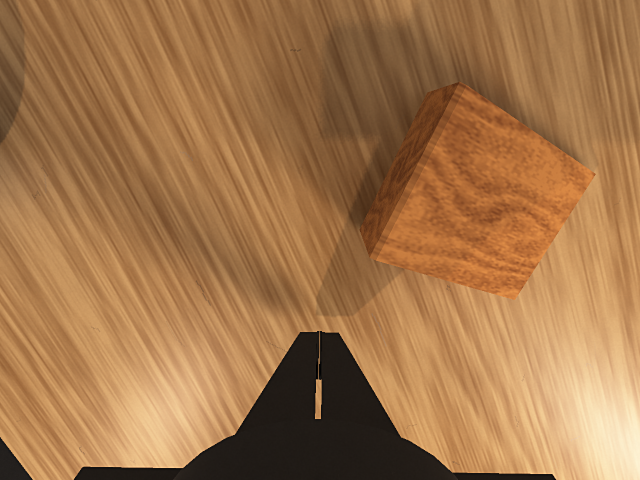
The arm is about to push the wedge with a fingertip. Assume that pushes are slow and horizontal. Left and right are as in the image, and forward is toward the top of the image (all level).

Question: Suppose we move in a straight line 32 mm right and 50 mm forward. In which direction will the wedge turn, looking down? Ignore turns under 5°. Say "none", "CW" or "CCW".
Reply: CW

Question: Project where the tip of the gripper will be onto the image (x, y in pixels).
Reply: (417, 205)

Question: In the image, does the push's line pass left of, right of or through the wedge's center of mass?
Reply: Left of it
